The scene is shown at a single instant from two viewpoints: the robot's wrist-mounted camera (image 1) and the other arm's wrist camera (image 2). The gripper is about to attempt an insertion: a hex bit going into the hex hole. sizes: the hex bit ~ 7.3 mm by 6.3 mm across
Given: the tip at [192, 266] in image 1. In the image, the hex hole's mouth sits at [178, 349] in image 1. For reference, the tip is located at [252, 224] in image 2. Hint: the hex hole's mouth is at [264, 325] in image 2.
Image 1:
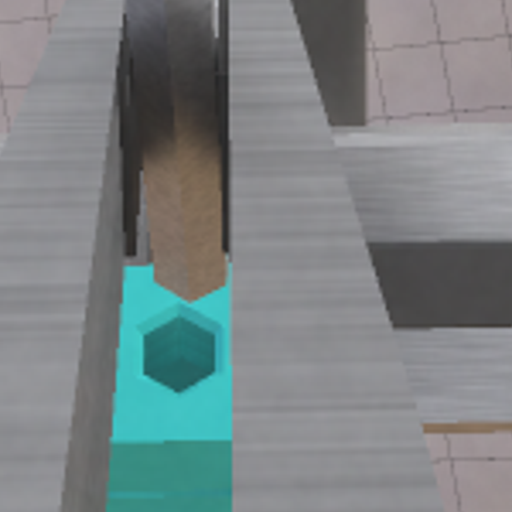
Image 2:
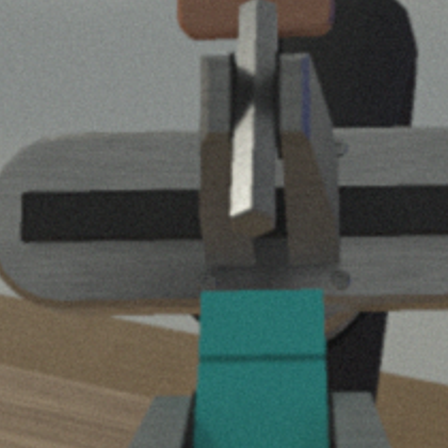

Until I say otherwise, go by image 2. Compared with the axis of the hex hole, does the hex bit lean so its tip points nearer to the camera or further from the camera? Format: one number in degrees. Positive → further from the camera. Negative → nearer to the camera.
-0.8
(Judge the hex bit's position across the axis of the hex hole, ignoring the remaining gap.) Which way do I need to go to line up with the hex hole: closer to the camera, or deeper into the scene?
Closer to the camera.
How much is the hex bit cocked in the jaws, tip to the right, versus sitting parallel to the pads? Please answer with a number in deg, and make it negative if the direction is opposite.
-0.6
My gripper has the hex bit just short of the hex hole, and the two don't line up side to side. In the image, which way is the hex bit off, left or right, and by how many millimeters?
Left, 2 mm
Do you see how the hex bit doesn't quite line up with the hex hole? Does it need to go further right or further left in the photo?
It needs to go further right.
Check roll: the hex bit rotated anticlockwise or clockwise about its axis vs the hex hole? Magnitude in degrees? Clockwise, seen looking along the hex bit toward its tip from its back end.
clockwise, 3.3 deg
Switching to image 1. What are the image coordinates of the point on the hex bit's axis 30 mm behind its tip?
[176, 63]
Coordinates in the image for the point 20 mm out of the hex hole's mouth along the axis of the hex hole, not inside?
[170, 233]
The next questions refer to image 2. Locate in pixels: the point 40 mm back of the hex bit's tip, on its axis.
[257, 39]
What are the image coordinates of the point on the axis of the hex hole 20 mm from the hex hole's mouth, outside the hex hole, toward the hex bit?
[265, 210]
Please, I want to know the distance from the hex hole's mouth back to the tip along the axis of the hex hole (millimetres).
20 mm
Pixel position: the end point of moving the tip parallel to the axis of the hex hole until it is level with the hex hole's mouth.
[251, 336]
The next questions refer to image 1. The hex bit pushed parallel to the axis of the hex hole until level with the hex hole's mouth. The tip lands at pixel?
[199, 379]
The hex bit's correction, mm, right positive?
-2 mm
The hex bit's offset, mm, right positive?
2 mm
